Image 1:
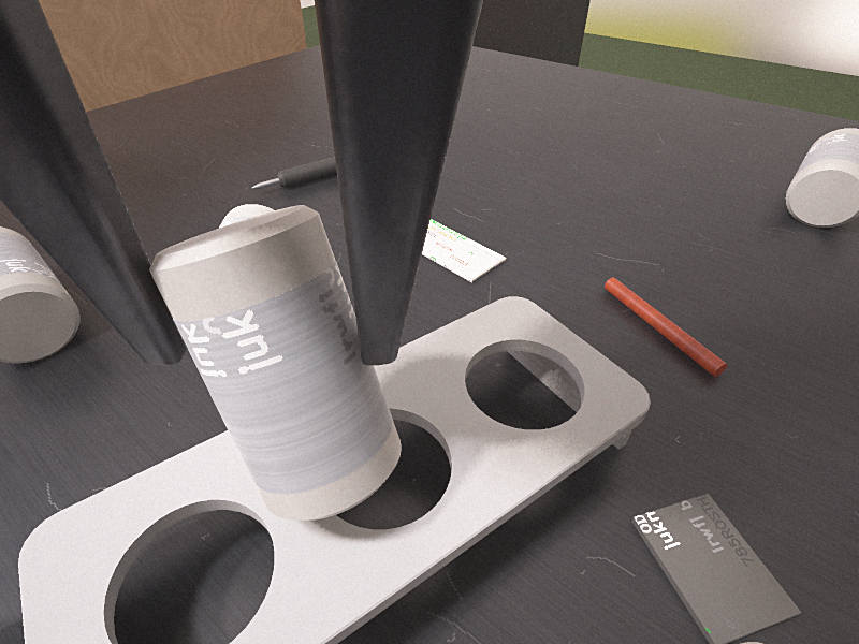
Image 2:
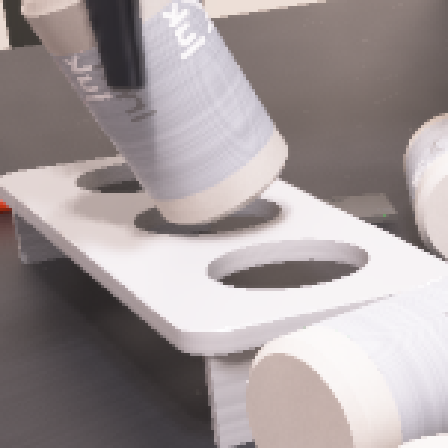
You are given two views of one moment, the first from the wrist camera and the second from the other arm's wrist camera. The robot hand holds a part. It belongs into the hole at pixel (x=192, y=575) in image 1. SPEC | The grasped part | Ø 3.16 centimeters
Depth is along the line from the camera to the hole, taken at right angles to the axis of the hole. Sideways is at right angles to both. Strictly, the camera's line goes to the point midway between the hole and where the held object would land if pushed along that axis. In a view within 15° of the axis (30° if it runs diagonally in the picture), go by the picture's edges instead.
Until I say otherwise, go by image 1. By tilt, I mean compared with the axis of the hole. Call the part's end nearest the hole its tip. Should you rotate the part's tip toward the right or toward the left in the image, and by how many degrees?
Toward the left, 2°
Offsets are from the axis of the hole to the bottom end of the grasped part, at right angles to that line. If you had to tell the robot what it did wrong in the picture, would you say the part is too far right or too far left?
I'd say it's too far right.
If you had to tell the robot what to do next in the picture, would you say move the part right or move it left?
I'd say move it left.
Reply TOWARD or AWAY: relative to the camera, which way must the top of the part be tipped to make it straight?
TOWARD
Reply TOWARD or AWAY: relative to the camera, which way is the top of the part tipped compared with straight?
AWAY
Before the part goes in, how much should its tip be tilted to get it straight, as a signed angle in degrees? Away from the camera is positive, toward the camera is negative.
+26°
